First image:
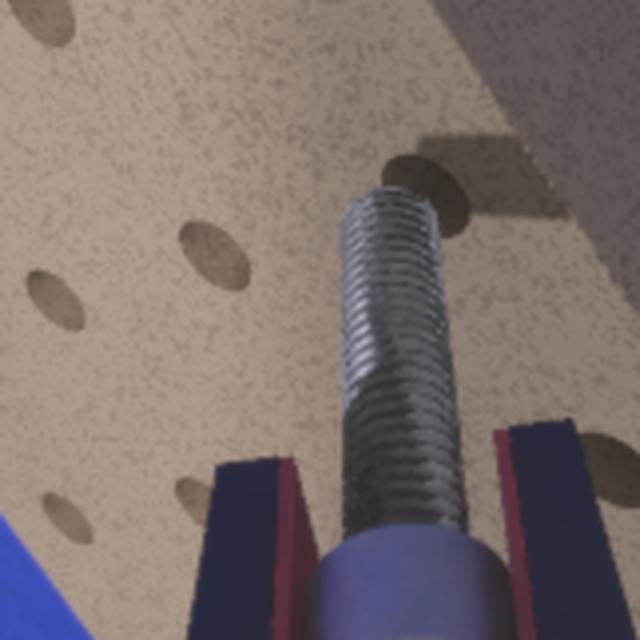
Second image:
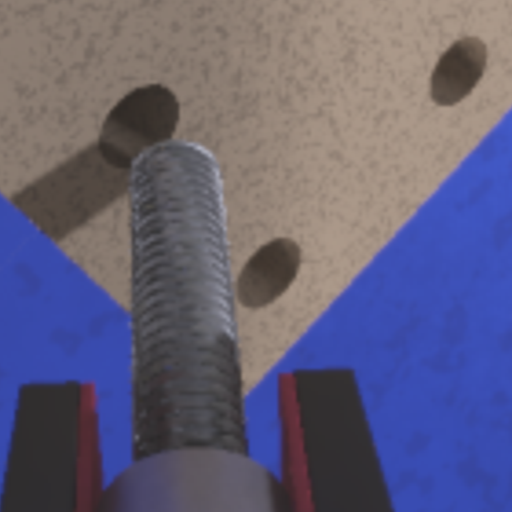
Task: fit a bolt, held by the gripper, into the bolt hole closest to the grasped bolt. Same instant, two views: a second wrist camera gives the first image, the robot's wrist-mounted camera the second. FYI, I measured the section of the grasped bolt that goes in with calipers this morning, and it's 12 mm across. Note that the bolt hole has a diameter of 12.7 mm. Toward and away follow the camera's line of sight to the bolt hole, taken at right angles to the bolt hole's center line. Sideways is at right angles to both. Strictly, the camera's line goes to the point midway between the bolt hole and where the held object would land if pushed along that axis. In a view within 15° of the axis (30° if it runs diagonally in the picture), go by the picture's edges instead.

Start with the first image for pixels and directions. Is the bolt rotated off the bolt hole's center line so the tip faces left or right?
left
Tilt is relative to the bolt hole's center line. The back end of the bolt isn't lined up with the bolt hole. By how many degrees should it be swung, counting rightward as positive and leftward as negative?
-26°
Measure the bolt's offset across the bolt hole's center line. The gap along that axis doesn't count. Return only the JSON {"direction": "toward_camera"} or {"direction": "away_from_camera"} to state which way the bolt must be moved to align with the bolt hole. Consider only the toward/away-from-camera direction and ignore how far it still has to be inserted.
{"direction": "away_from_camera"}
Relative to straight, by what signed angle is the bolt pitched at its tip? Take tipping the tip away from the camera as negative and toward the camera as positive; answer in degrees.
-20°
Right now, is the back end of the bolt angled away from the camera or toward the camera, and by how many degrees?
Toward the camera, 20 degrees
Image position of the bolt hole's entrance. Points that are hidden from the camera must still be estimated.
[425, 196]
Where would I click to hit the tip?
[389, 224]
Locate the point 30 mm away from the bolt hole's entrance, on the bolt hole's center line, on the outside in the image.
[293, 365]
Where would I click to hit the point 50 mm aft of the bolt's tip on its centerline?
[410, 600]
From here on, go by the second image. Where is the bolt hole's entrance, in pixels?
[139, 126]
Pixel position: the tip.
[175, 173]
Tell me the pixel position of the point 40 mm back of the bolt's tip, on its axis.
[189, 431]
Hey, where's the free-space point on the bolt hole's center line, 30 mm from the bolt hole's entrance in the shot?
[279, 259]
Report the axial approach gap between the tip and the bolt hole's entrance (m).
0.0083 m
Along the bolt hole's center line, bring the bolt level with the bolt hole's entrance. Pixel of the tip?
[140, 139]
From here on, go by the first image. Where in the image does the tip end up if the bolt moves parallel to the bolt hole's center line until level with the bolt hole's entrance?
[422, 182]
